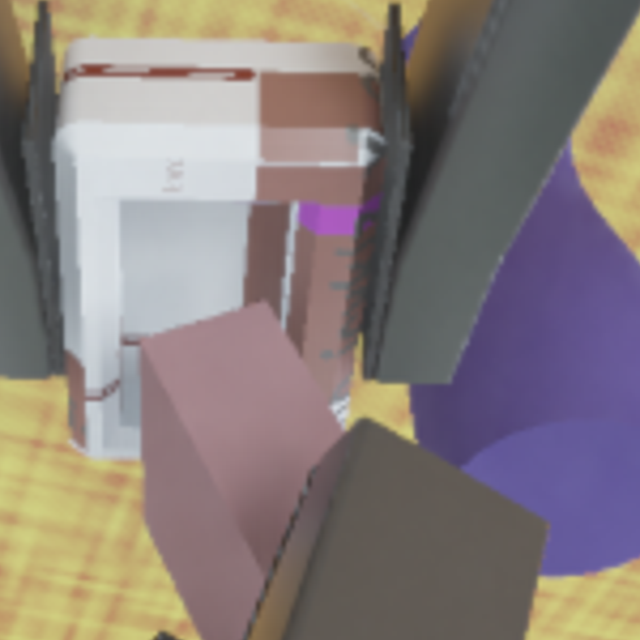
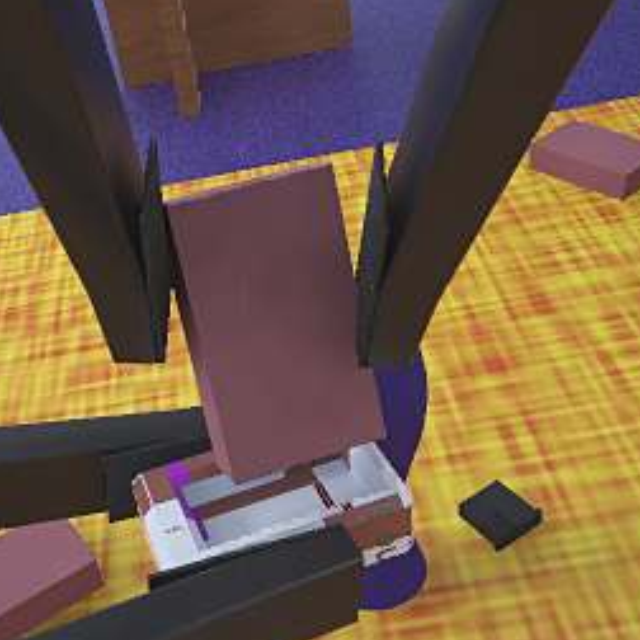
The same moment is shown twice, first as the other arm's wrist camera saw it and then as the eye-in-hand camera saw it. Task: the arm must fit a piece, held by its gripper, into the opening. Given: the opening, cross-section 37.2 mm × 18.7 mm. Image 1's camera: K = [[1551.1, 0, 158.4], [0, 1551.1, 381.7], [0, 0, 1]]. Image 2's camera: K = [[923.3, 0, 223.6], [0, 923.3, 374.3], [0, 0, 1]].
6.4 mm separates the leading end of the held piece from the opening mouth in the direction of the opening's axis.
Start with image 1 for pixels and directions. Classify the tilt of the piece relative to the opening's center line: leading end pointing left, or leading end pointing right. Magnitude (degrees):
24° left

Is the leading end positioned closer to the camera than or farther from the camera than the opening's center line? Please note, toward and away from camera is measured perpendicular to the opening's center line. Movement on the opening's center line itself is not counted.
farther

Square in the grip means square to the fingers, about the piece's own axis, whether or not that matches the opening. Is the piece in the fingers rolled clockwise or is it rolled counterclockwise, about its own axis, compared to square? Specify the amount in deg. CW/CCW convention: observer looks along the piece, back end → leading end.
18° counterclockwise
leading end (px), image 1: [199, 416]
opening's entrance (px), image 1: [201, 337]
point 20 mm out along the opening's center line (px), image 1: [199, 481]
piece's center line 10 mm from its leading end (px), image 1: [235, 483]
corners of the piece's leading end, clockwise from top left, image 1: [137, 336], [264, 298], [252, 483], [142, 519]
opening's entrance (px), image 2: [276, 482]
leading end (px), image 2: [300, 451]
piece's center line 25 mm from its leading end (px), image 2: [274, 336]
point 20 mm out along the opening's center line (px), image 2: [267, 410]
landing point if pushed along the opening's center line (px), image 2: [302, 473]
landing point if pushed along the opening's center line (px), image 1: [200, 372]

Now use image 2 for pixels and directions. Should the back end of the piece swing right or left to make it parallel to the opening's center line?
right

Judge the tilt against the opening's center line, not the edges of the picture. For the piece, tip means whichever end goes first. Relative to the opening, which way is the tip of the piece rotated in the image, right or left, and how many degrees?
Right, 6 degrees

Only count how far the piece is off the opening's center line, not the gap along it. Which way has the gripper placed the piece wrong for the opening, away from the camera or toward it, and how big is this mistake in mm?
Away from the camera, 1.8 mm.

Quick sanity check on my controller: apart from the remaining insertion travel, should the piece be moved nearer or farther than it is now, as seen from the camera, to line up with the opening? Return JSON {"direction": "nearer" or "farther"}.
{"direction": "nearer"}
